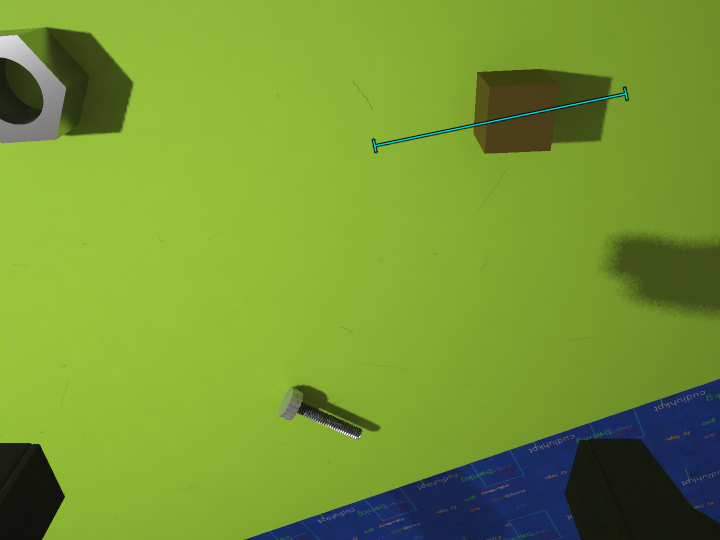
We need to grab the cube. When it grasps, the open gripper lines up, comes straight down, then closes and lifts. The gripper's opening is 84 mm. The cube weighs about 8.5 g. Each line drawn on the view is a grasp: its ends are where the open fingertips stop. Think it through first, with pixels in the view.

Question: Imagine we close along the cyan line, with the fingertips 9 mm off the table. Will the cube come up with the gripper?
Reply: Open fingertips: (374, 145) and (625, 93)
Way in: clear.
The fingers overlap it by 13 mm from their tips.
Width at the pads: 22 mm
Once gripped, the pads press on it head-on.
Weight: about 8.5 g
Center of mass: (513, 110), 4 mm horizontally from the middle of where it's gripped
The pads can hold that.
Answer: Yes.
